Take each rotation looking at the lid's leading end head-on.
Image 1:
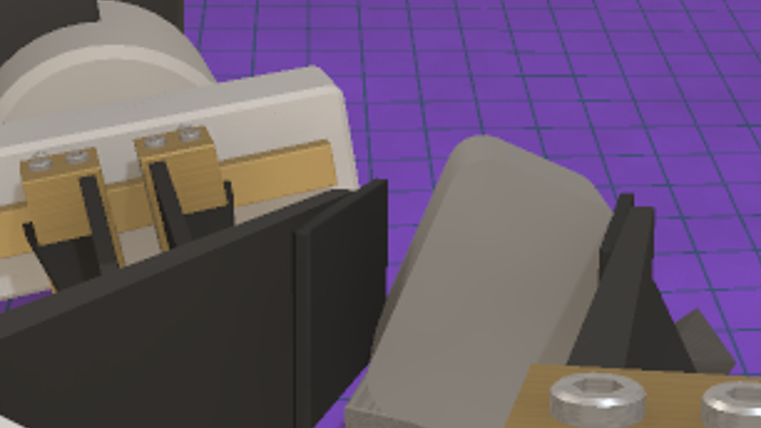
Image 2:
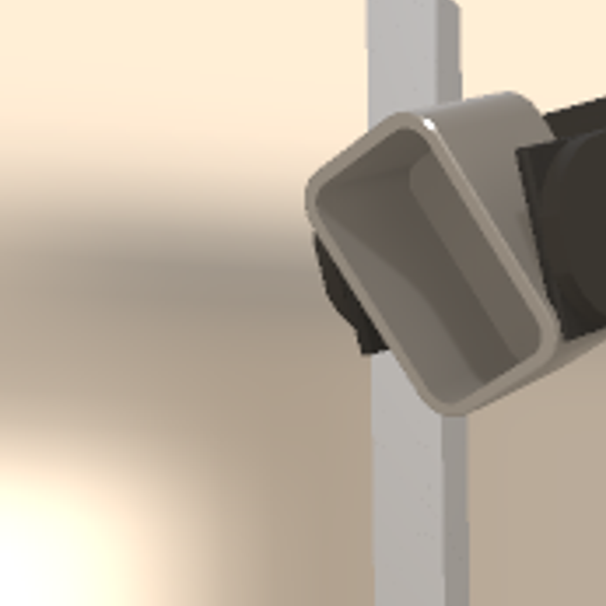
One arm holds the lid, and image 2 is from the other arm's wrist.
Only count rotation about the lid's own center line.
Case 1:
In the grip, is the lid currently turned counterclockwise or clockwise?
counterclockwise
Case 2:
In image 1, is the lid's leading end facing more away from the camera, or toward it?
away
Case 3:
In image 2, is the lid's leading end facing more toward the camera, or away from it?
toward
